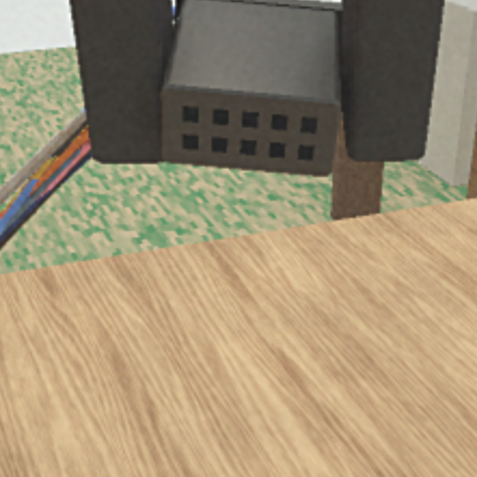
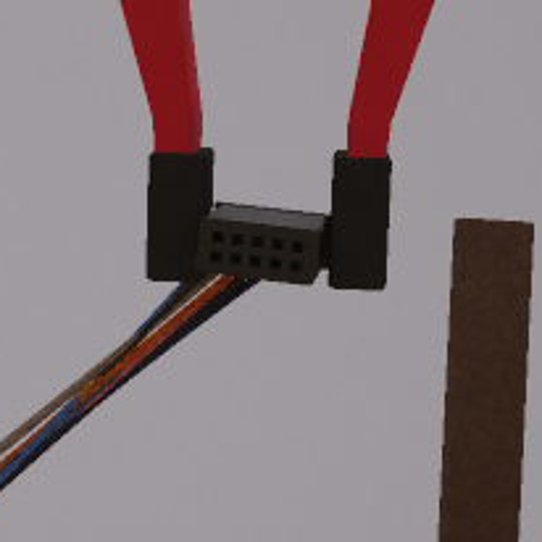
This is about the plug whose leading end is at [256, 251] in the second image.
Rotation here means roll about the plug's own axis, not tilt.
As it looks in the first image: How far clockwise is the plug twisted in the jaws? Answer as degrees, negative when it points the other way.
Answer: 5

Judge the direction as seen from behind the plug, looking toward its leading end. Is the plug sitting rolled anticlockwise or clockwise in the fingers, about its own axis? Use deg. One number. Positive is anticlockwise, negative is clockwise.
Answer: 5

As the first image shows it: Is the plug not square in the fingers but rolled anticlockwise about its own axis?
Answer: No

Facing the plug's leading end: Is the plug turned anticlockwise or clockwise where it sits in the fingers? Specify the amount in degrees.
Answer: Clockwise, 5°
